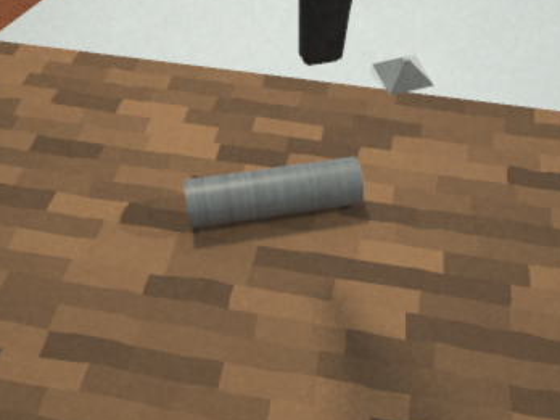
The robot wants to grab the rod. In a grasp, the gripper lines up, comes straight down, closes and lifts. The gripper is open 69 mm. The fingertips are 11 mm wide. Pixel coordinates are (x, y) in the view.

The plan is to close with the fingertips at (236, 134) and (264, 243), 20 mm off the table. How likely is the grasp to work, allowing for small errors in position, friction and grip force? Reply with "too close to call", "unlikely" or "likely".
unlikely
